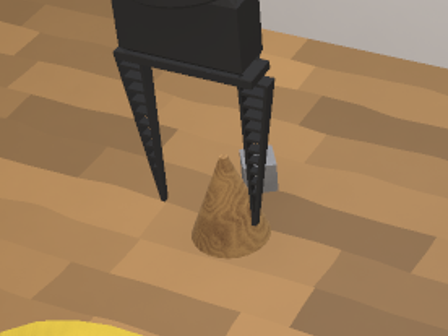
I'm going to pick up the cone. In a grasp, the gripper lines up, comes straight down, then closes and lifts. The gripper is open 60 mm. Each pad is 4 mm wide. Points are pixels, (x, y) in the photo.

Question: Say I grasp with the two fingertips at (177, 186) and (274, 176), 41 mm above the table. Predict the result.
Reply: It's held firmly, and lifts cleanly.
